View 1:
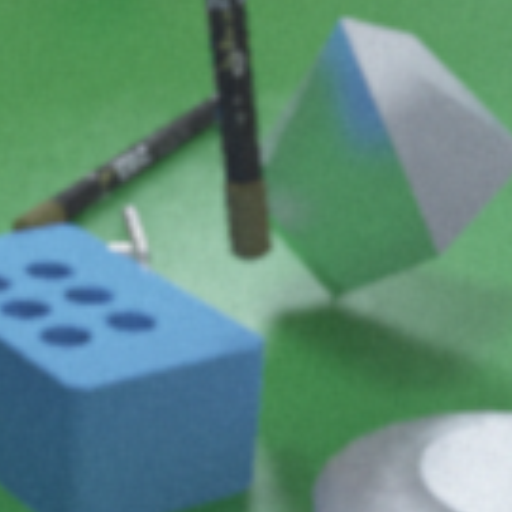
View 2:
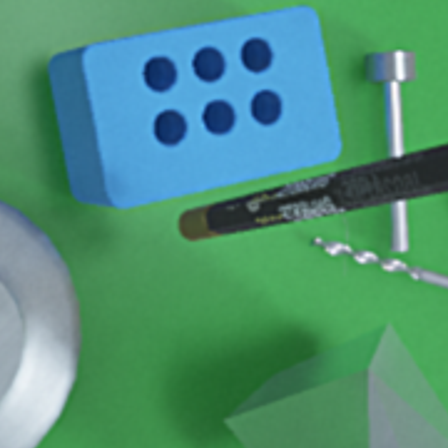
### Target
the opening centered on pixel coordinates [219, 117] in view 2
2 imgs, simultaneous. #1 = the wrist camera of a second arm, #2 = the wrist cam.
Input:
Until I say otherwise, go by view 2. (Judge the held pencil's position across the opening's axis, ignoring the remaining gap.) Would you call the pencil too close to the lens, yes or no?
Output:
Yes

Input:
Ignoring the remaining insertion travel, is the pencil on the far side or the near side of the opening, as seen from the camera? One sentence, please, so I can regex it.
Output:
It is on the near side.

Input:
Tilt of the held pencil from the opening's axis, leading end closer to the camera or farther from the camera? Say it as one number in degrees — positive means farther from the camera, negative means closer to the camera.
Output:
-2.0

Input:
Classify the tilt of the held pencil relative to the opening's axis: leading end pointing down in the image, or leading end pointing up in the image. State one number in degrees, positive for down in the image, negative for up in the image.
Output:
9.6

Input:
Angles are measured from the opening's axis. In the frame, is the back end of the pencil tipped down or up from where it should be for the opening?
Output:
up
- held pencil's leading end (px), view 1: (251, 255)
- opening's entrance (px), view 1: (89, 294)
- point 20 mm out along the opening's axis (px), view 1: (93, 187)
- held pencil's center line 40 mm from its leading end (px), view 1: (228, 34)
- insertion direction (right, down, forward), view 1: [-0.07, 0.90, 0.44]
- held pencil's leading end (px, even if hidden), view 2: (190, 225)
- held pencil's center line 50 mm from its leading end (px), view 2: (305, 199)
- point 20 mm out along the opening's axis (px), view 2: (257, 115)
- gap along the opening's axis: 9 mm
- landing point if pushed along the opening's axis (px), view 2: (174, 222)
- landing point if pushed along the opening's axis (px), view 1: (248, 303)
